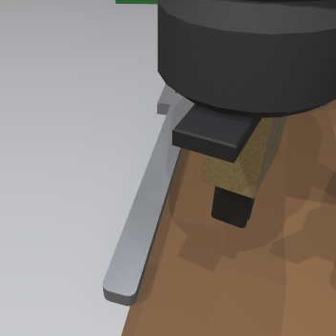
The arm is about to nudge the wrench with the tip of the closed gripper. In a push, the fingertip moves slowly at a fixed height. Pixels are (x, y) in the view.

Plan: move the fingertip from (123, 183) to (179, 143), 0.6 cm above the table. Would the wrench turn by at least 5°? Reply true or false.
false

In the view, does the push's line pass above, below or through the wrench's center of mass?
Through it

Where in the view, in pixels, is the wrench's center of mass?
(166, 155)

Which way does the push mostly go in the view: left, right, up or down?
right
